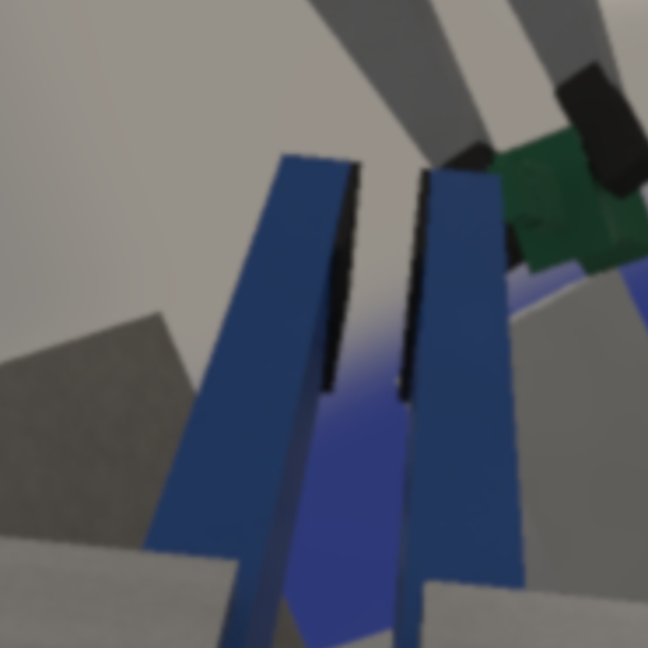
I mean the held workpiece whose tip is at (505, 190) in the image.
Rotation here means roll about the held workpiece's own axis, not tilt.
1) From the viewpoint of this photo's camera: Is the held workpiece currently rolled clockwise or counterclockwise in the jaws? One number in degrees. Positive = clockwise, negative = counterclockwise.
13

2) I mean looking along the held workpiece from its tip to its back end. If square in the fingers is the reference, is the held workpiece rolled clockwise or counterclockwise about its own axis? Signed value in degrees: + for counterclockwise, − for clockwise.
-13

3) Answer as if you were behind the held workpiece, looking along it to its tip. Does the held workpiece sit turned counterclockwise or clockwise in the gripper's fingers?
Counterclockwise

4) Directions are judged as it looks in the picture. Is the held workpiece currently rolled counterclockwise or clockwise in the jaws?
Clockwise
